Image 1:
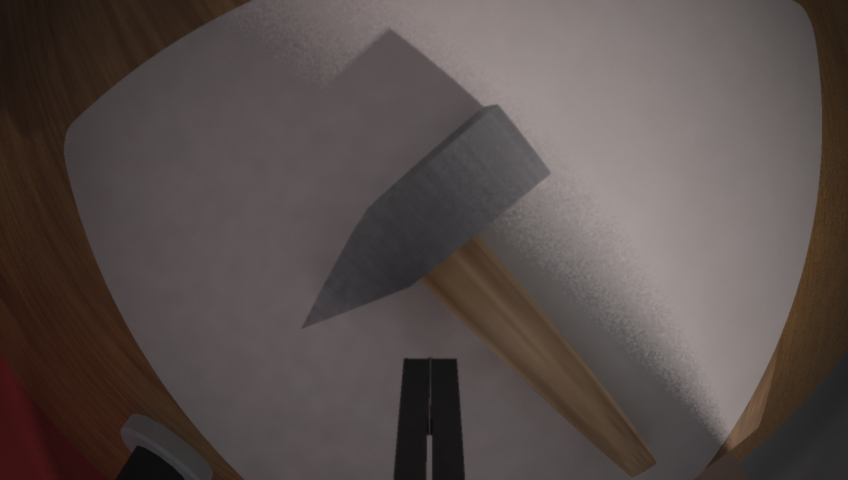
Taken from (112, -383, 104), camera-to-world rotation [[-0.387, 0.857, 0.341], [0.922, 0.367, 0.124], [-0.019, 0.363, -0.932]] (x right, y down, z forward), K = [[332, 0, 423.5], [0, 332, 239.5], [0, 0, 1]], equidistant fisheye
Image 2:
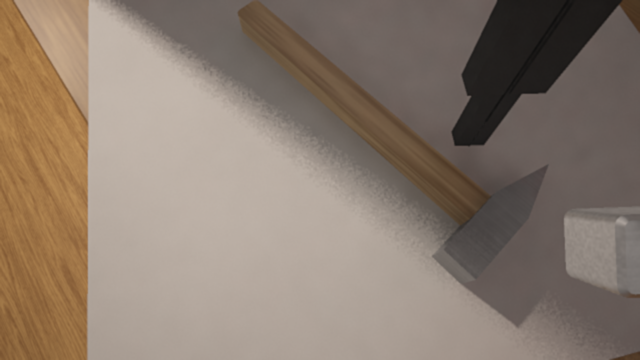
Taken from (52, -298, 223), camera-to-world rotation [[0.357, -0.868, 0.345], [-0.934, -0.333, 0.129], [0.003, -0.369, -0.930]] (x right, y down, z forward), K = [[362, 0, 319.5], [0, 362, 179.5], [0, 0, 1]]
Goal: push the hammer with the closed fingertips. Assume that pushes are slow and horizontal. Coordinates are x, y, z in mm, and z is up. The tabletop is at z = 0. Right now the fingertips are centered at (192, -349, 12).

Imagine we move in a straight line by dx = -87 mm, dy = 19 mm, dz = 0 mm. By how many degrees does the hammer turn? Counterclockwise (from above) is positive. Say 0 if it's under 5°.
71

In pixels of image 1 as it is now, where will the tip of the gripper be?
(600, 173)
